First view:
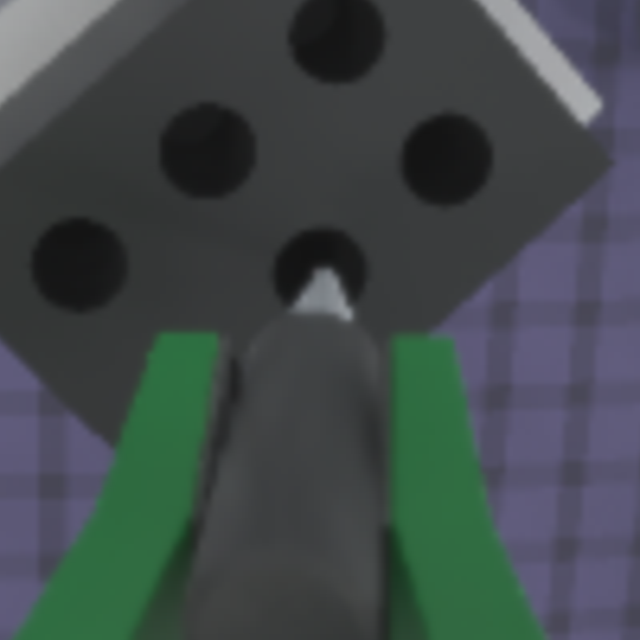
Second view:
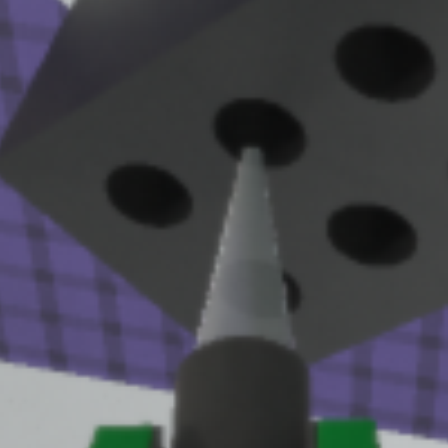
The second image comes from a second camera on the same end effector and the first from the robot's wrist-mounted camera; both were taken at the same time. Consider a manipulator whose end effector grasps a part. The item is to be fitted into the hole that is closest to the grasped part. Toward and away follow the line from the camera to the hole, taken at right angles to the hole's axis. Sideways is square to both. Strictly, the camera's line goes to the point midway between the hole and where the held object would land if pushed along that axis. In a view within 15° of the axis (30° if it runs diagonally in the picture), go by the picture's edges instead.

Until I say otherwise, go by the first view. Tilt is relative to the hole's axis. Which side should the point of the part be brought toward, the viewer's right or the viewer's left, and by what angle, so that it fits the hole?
The viewer's left, 11°

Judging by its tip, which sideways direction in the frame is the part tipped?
Right
